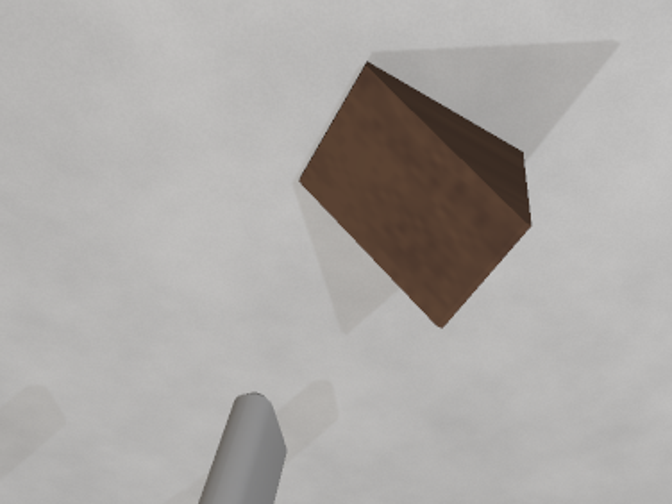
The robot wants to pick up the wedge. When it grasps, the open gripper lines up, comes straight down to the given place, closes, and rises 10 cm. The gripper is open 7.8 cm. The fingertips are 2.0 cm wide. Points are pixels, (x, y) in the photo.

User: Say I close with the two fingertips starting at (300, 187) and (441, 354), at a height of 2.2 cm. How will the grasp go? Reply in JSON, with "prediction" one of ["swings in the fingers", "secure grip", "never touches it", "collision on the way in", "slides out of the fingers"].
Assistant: {"prediction": "slides out of the fingers"}
